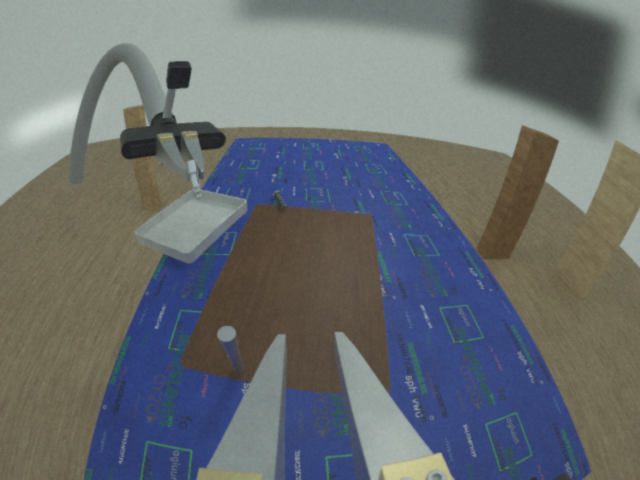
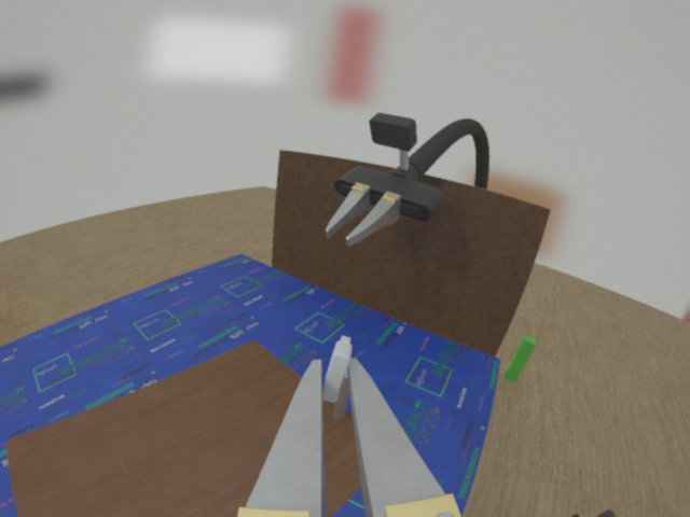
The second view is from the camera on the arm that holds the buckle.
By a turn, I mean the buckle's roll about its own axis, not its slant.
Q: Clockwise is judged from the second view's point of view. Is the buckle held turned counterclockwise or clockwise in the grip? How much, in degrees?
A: 18° clockwise
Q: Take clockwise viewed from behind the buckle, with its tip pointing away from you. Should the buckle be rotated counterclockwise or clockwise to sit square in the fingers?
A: Counterclockwise
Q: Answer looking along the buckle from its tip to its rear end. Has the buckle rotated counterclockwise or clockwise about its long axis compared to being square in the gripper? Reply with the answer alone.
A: Counterclockwise
